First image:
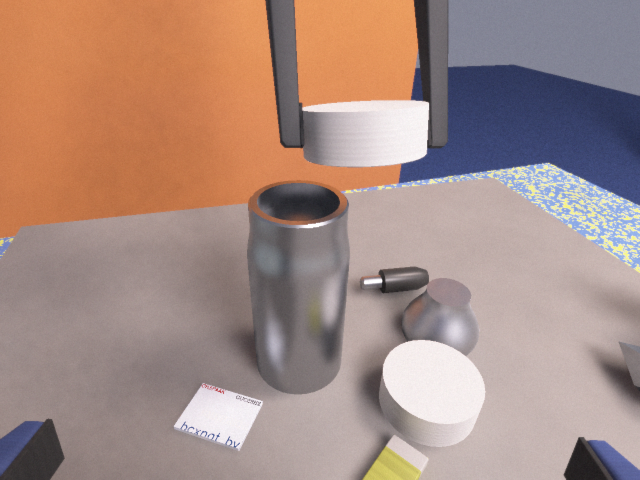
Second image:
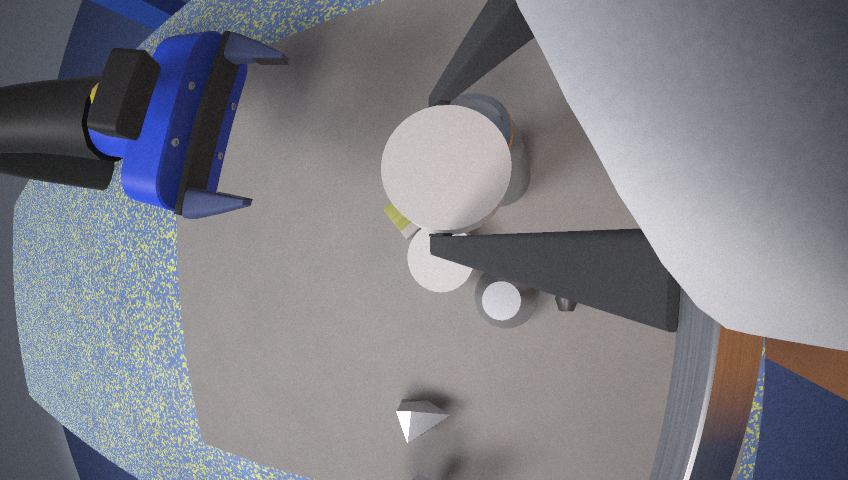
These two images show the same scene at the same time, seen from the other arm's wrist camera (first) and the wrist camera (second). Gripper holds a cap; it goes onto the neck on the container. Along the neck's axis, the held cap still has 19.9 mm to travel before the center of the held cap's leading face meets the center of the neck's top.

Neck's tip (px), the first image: (298, 200)
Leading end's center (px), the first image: (364, 153)
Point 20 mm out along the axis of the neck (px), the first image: (298, 152)
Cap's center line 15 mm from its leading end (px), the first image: (363, 112)
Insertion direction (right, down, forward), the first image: [-0.03, 0.83, 0.55]
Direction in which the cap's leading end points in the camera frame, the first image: [0.05, 0.92, 0.39]
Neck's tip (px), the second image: (468, 132)
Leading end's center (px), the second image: (449, 176)
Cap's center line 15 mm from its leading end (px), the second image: (445, 166)
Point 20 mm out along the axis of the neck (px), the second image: (457, 117)
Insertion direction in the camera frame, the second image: [0.33, 0.04, 0.94]
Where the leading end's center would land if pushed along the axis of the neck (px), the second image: (461, 185)
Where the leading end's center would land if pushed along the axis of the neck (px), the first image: (360, 200)

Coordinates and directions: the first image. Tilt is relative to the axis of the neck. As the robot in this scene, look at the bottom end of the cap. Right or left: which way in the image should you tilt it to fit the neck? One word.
left

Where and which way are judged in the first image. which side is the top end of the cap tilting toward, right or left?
left

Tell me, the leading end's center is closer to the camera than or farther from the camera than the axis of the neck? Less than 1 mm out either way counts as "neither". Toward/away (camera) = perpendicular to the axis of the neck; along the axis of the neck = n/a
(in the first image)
Farther

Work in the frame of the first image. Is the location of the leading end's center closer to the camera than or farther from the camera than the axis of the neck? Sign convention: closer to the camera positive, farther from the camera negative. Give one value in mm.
-2.0

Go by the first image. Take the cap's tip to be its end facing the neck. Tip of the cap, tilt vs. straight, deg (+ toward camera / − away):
10°

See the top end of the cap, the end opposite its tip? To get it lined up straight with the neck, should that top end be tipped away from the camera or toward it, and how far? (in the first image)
Toward the camera, 10 degrees.

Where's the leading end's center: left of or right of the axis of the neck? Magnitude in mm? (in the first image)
Right, 24.9 mm

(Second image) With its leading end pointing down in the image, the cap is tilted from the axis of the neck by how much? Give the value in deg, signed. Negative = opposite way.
3

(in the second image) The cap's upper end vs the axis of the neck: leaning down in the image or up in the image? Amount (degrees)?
Up, 3 deg
